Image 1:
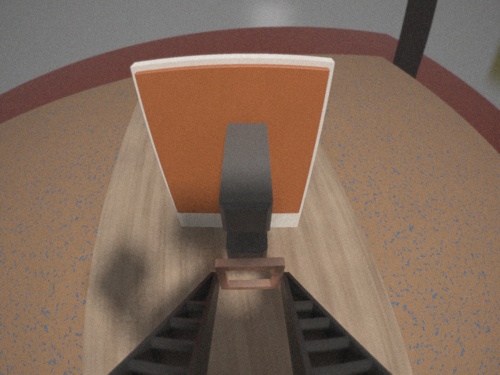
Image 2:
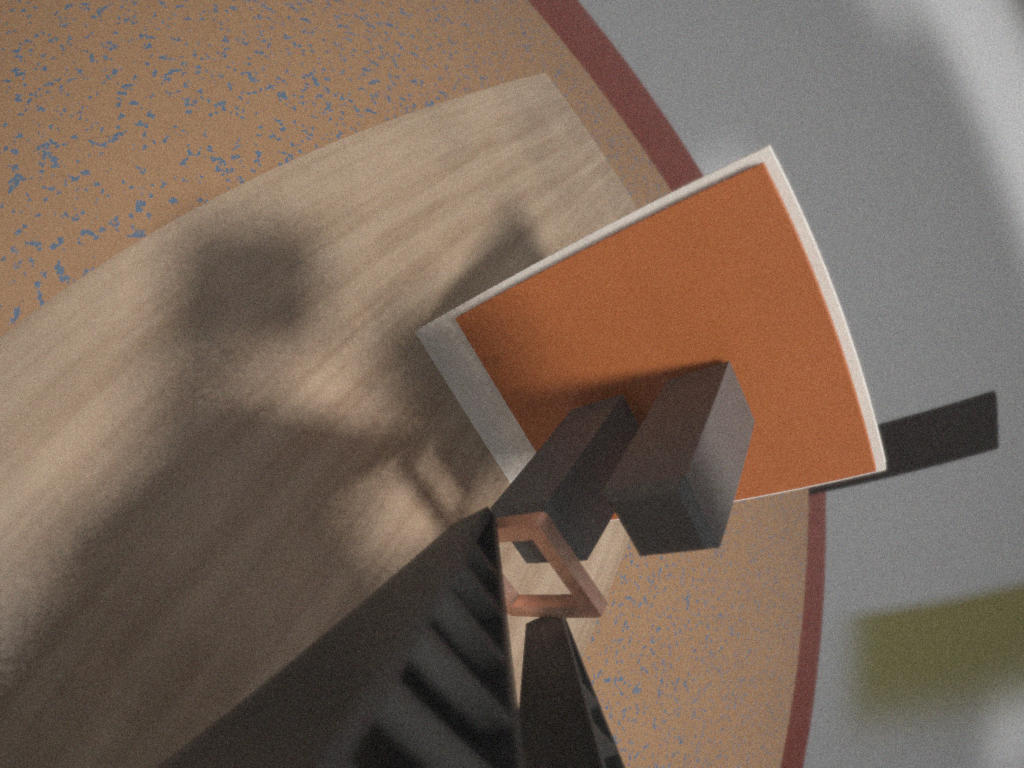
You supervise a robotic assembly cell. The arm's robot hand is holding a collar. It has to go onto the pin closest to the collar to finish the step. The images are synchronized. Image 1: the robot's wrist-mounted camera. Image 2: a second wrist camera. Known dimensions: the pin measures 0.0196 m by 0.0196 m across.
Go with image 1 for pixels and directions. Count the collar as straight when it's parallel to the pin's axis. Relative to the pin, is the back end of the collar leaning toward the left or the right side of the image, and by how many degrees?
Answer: Toward the right side, 2 degrees
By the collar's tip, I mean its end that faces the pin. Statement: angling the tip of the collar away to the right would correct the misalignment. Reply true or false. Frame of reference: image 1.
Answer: true
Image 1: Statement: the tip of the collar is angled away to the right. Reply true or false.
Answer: false
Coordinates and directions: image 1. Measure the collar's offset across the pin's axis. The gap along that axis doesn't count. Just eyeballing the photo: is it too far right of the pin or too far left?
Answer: It's too far right.
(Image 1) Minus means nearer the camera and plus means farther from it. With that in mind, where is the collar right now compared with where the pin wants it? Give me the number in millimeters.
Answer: -2 mm
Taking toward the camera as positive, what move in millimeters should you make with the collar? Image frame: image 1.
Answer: -2 mm
